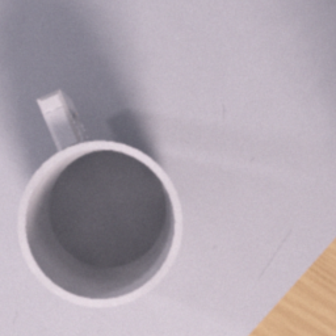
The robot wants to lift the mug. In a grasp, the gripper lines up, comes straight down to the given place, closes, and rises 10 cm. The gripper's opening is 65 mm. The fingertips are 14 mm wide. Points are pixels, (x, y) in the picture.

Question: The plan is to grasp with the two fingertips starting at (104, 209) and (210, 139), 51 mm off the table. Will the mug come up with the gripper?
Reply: Yes
